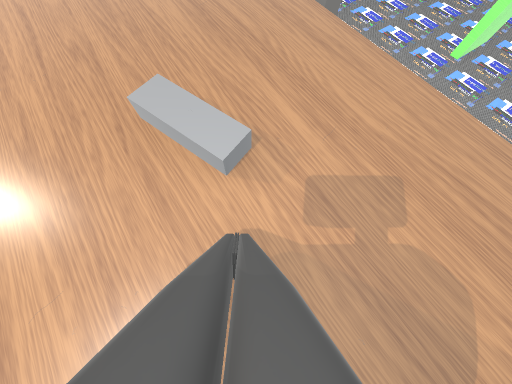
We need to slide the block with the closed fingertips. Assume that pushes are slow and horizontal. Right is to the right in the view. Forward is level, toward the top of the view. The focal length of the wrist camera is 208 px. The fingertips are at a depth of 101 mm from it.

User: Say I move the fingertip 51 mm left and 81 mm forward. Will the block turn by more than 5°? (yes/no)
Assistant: yes

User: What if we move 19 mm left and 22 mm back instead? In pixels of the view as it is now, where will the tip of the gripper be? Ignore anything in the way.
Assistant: [191, 296]

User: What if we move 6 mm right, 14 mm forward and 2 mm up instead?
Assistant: [250, 216]

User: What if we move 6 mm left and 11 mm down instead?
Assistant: [228, 247]
